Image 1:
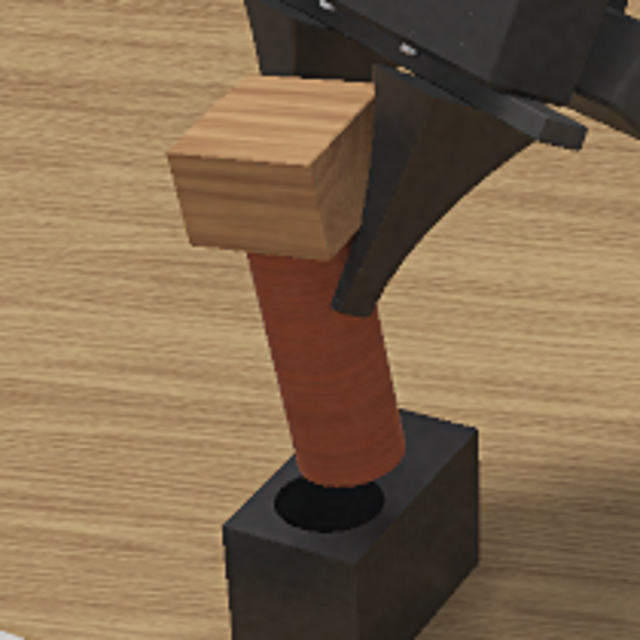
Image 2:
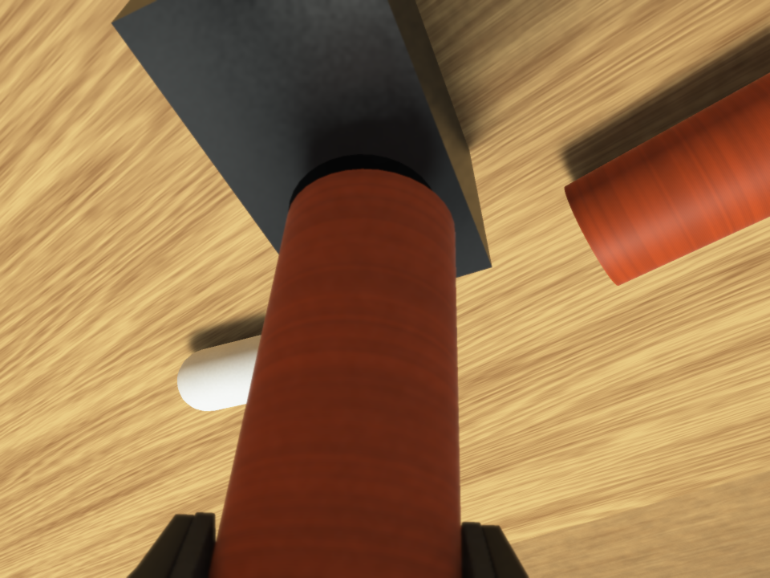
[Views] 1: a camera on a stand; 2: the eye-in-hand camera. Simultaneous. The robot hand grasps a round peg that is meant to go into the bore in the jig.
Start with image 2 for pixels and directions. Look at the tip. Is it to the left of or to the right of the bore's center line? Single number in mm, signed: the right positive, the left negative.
1
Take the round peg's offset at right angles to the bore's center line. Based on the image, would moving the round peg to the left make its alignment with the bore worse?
No
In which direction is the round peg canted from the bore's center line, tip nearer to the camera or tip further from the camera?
Nearer
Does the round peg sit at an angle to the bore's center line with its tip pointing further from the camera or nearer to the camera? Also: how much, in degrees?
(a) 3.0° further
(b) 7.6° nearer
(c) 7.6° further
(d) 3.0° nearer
b
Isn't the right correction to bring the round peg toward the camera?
No
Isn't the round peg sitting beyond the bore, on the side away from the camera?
No
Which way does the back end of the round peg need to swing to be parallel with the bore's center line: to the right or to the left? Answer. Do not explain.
Right
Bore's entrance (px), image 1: (329, 501)
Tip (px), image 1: (351, 453)
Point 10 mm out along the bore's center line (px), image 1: (327, 469)
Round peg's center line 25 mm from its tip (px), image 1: (333, 374)
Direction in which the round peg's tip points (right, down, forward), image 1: [0.16, 0.77, 0.62]
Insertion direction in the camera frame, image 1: [0.02, 0.80, 0.60]
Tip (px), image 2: (370, 233)
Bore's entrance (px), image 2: (363, 219)
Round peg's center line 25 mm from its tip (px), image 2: (358, 359)
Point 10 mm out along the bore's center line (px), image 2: (362, 253)
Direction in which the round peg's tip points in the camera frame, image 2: [0.06, -0.79, 0.61]
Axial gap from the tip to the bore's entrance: 13 mm
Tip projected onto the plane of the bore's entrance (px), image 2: (371, 190)
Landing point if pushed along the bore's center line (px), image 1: (353, 493)
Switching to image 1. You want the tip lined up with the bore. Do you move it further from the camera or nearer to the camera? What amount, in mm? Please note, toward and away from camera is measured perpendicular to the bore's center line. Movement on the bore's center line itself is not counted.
Nearer, 3 mm
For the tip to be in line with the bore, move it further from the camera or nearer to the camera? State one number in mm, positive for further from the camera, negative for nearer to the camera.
-3
